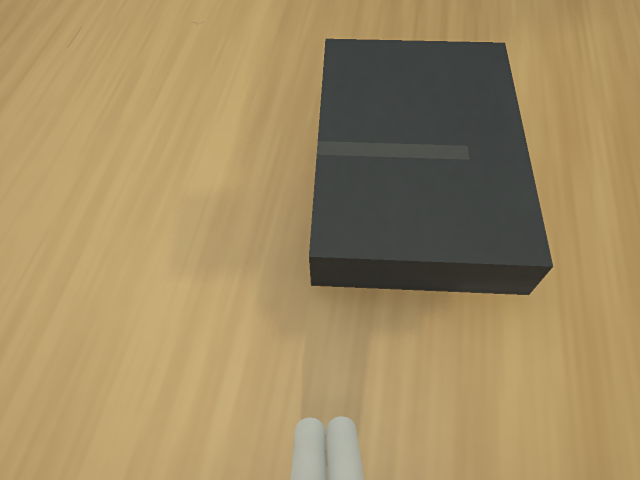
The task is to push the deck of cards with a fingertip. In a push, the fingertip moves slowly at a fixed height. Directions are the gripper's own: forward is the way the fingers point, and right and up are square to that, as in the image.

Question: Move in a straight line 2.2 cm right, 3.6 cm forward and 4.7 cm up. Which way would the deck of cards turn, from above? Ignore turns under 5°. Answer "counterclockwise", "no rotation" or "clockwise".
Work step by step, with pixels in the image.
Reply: The push goes from (326, 460) to (399, 219).
In the image, it goes mostly up.
The center of mass is at (416, 153).
The push's line passes through the center of mass.
Pushing up, through the center of mass, slides it with almost no turn.
Answer: no rotation
